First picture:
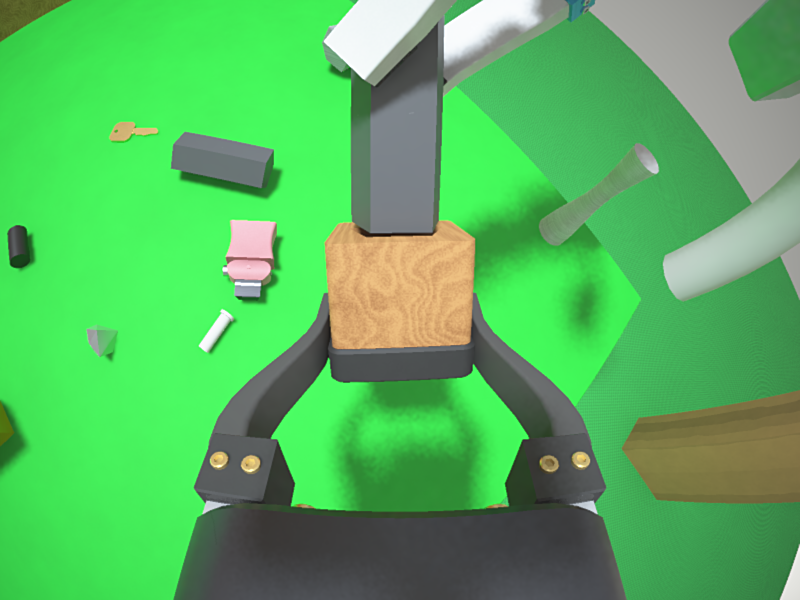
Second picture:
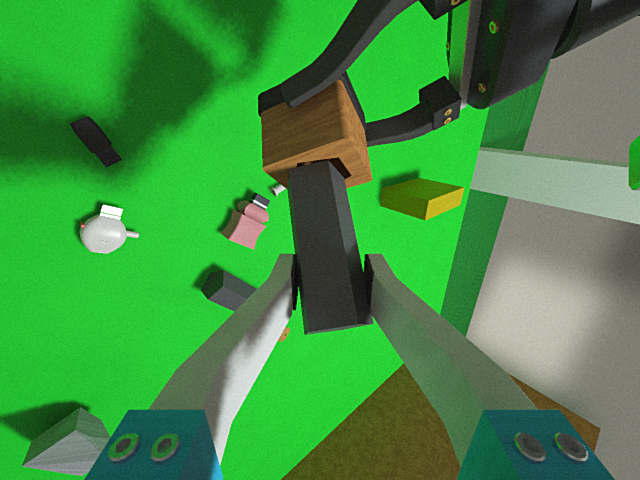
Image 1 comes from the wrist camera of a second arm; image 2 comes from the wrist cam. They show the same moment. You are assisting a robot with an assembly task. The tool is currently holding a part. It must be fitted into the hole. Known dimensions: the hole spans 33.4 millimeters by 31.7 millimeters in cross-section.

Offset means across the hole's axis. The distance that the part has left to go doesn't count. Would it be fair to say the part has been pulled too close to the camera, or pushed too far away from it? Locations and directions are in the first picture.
pushed
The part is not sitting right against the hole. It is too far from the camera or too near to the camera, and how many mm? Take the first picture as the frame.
Too far from the camera, by 4.4 mm.
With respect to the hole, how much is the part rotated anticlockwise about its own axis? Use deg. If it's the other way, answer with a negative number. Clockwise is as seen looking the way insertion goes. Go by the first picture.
3
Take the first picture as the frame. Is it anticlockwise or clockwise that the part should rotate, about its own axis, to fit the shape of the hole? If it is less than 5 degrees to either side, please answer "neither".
neither
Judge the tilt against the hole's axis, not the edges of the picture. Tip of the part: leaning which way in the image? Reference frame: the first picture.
Left
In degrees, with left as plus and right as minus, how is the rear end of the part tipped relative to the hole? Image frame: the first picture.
-2°
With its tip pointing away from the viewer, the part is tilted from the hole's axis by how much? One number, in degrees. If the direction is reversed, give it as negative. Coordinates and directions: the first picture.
4
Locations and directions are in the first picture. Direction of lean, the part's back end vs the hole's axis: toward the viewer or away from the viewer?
Toward
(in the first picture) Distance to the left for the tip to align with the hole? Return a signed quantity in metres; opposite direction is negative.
0.0000
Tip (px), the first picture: (397, 223)
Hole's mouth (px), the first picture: (397, 229)
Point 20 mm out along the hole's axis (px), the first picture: (396, 171)
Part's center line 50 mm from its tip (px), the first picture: (399, 82)
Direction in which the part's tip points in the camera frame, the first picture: [-0.02, 0.92, 0.40]
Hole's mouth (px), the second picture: (320, 174)
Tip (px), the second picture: (313, 179)
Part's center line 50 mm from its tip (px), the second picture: (327, 268)
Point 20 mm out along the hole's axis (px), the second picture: (324, 208)
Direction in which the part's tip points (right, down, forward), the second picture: [-0.14, -0.93, 0.35]
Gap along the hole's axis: 0.0015 m
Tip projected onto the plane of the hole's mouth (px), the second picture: (313, 177)
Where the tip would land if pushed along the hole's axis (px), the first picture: (397, 227)
